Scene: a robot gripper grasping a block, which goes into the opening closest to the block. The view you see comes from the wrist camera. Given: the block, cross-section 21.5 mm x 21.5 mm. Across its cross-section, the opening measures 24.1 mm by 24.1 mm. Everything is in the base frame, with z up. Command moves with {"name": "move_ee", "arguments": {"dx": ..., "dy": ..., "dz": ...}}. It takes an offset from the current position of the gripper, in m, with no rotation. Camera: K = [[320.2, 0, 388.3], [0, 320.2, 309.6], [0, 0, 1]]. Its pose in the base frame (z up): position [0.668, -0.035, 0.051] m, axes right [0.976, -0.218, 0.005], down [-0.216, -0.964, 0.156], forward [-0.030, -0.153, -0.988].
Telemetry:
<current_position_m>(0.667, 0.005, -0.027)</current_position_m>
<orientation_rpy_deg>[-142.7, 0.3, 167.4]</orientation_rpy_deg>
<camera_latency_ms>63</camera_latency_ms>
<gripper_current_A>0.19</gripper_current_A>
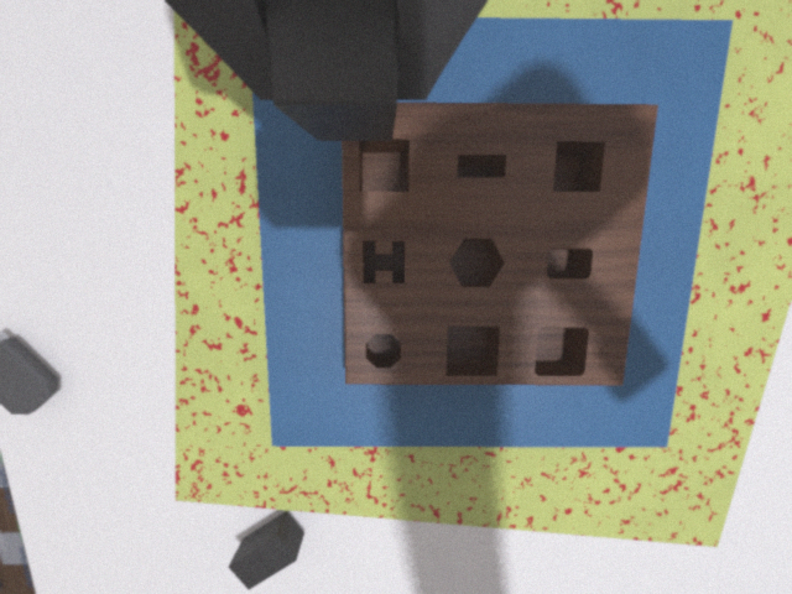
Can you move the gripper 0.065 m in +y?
{"name": "move_ee", "arguments": {"dx": 0.000, "dy": 0.065, "dz": 0.000}}
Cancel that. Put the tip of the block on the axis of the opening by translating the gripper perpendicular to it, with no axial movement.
{"name": "move_ee", "arguments": {"dx": 0.008, "dy": -0.001, "dz": 0.000}}
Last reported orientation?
[-142.7, 0.3, 167.4]
